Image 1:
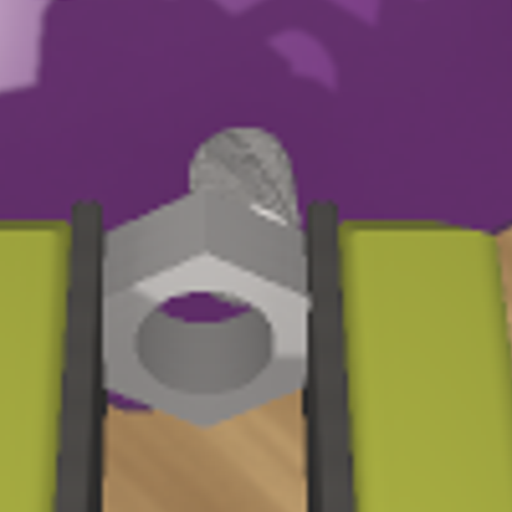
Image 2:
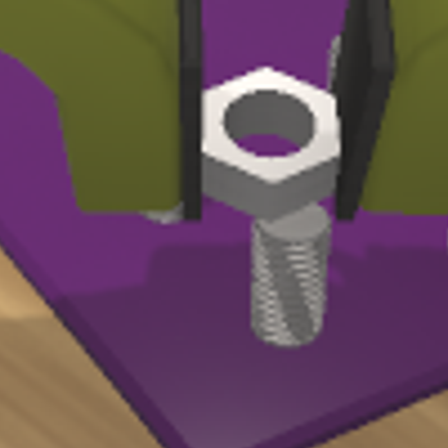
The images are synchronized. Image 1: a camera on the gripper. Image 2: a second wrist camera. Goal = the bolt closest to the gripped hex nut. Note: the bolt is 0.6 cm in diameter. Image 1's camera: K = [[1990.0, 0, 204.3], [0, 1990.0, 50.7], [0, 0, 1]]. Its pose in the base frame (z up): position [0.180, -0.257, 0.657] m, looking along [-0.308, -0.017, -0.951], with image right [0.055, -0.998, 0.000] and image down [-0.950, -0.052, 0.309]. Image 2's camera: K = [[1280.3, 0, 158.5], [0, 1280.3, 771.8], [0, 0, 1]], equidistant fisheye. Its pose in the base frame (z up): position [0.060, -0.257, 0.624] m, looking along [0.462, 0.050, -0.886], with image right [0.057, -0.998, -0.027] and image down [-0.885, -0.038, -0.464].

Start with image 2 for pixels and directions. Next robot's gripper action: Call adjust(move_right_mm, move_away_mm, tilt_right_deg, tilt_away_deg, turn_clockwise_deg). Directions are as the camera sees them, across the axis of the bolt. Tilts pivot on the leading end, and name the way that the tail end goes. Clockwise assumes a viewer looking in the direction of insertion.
adjust(2.2, -0.7, -2, 16, 0)
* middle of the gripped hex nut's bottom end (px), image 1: [204, 273]
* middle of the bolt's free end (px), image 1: [245, 255]
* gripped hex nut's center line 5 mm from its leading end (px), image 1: [205, 342]
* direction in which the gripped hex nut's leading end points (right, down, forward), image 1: [-0.01, -0.56, 0.83]
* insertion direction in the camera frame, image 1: [0.00, -0.31, 0.95]
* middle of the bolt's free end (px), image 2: [292, 217]
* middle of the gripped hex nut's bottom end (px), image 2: [265, 166]
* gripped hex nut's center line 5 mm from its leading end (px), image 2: [269, 123]
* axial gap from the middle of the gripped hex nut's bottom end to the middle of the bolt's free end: 4.2 mm
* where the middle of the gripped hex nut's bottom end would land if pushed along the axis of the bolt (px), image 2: [264, 210]
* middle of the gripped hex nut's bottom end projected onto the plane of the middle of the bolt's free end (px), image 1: [204, 239]
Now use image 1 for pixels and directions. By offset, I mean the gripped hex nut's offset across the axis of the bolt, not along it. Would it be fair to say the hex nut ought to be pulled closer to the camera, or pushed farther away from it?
pushed
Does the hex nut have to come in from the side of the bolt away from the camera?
No
